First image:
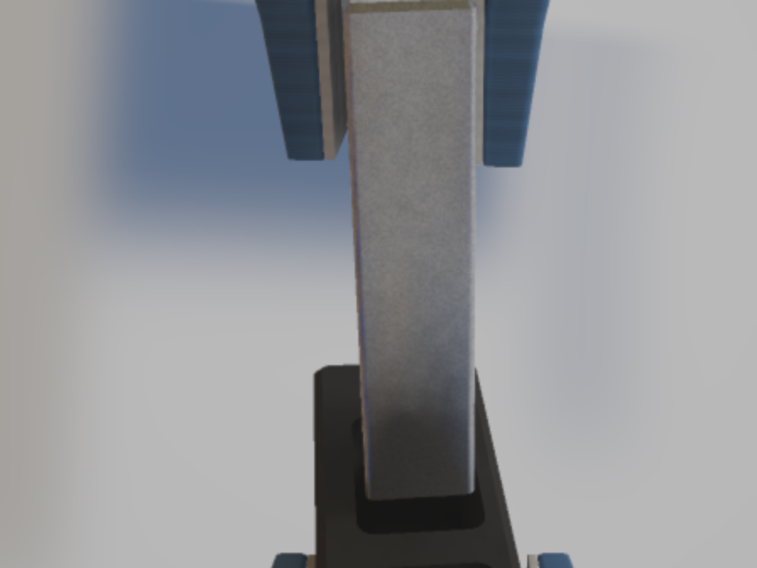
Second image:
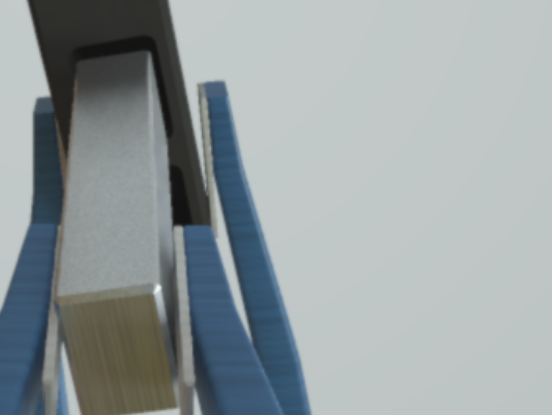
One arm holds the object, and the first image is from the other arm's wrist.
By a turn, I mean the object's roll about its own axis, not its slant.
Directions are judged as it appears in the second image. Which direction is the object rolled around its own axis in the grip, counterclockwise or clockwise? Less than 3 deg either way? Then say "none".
Counterclockwise
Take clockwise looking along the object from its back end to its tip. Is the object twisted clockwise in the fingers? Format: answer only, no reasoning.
No
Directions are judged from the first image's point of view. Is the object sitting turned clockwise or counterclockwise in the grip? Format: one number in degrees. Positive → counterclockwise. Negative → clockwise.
11
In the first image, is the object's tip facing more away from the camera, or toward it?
Away
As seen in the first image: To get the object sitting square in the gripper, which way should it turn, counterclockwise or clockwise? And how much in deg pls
Clockwise, 11 deg
